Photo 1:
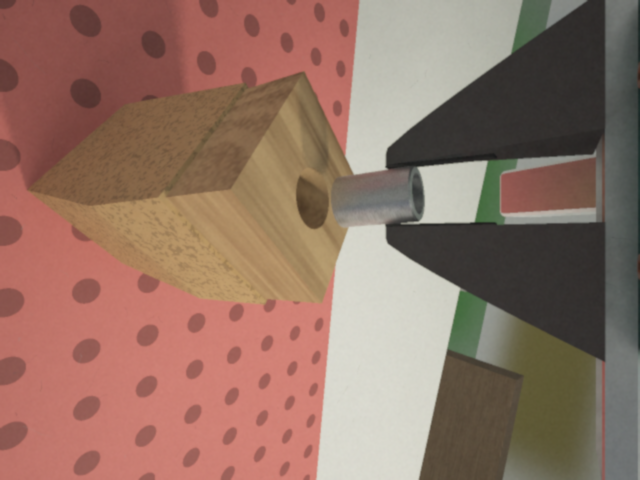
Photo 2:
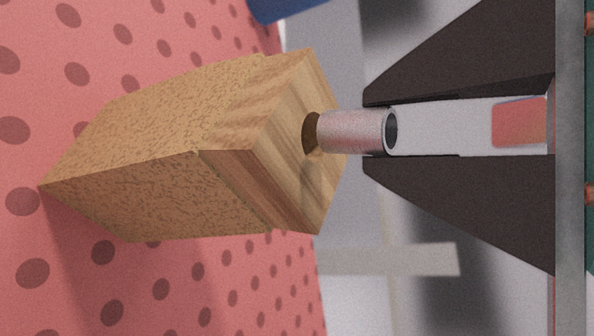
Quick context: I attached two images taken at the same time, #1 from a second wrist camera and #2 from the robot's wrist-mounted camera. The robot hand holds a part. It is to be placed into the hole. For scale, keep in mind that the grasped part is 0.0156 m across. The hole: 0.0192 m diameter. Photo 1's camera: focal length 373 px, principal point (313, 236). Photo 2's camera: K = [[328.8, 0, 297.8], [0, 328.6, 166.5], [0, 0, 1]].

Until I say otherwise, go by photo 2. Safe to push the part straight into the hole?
Not yet. Move the part 1.8 mm down in the image and 4.0 mm away from the camera. Then slide it straight in.
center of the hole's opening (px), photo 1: (313, 198)
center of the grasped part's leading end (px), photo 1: (342, 202)
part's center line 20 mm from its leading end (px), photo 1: (406, 194)
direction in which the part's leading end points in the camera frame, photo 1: [-0.86, 0.06, 0.51]
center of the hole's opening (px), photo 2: (314, 137)
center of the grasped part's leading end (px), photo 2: (328, 131)
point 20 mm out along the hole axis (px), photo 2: (364, 135)
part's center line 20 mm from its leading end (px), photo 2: (382, 131)
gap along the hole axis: 8.0 mm
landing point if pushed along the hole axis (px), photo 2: (309, 132)
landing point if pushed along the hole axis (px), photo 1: (320, 203)
